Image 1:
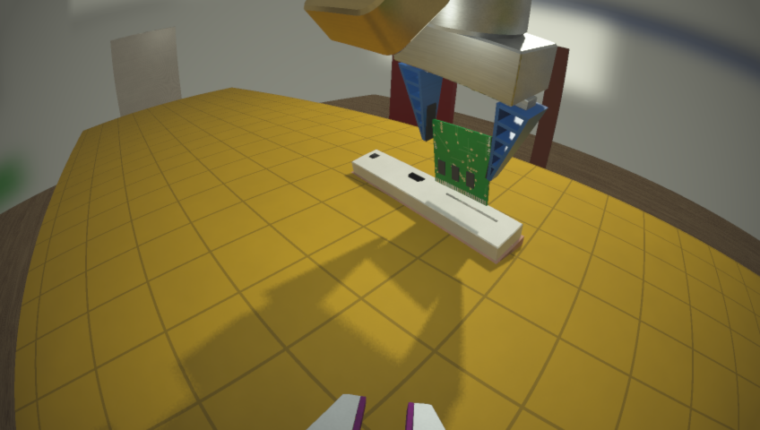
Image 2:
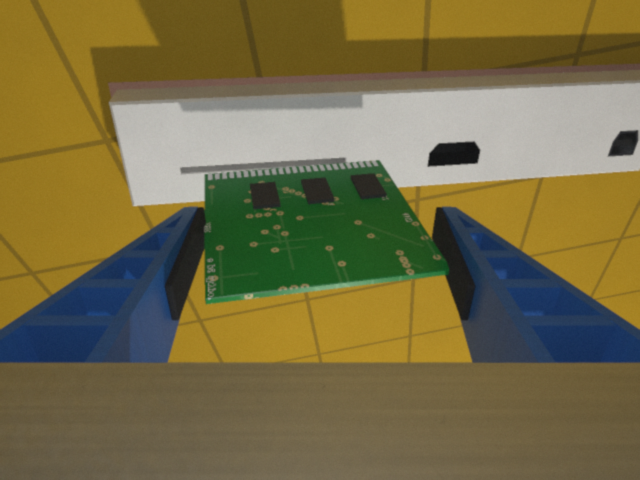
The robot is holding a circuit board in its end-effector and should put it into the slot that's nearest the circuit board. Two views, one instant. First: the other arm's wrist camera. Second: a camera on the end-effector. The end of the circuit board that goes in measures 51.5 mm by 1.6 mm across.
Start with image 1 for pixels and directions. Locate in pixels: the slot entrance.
[470, 206]

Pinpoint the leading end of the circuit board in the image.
[460, 192]

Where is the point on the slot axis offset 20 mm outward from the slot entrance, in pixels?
[471, 185]

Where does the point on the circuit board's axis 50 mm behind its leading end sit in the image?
[460, 131]

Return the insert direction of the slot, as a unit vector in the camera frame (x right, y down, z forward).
[0.14, 0.75, 0.64]

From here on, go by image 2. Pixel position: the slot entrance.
[265, 165]

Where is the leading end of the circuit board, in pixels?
[294, 168]

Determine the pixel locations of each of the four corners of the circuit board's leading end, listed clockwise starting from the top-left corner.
[206, 173], [377, 159], [376, 164], [207, 178]

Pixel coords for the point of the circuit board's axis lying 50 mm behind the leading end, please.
[329, 275]

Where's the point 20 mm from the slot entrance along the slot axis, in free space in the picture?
[269, 194]

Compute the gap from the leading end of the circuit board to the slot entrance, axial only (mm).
11.7 mm

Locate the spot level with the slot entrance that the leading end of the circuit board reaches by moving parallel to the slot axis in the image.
[290, 153]

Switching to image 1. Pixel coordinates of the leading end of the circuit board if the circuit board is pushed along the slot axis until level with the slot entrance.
[459, 204]

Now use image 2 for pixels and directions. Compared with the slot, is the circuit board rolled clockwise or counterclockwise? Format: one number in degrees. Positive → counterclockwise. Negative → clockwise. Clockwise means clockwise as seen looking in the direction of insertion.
0

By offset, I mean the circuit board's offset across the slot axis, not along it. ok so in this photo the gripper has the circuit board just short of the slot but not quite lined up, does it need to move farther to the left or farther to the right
farther to the left

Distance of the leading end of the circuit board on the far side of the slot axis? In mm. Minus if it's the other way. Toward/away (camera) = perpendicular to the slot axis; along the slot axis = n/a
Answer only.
-2.2

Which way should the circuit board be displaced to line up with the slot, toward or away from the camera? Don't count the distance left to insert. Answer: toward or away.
away

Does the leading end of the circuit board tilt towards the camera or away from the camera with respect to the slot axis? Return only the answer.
Towards

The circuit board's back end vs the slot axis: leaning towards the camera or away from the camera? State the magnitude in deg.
Away, 3 degrees

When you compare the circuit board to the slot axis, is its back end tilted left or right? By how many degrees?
Right, 1 degree
